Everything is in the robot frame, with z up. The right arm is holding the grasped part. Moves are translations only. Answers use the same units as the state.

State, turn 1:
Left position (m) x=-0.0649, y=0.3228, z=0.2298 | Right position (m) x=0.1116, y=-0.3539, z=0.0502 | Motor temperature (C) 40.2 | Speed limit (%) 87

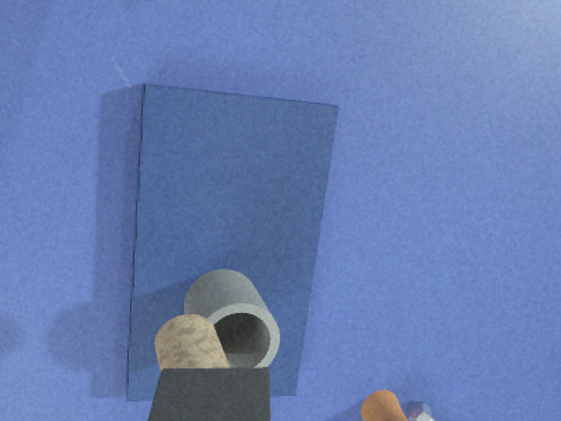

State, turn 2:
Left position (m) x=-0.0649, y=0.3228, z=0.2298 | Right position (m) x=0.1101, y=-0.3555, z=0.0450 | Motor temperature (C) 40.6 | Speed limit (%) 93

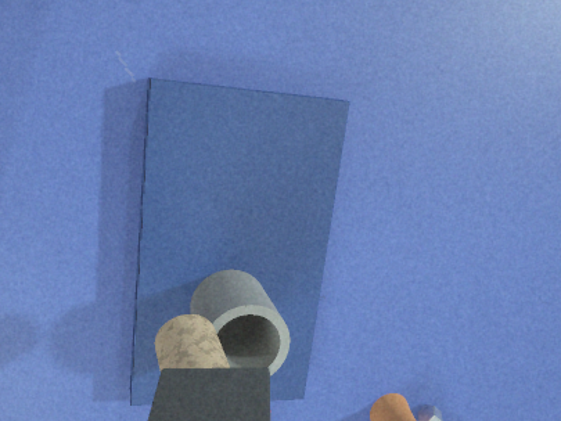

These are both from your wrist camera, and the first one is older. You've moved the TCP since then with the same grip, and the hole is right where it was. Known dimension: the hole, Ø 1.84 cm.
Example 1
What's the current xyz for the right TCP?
x=0.1101, y=-0.3555, z=0.0450
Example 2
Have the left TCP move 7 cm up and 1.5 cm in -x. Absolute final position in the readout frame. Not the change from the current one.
x=-0.0799, y=0.3228, z=0.2998
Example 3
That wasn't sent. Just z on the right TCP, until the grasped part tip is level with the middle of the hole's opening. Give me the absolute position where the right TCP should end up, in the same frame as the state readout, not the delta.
x=0.1101, y=-0.3555, z=0.0421
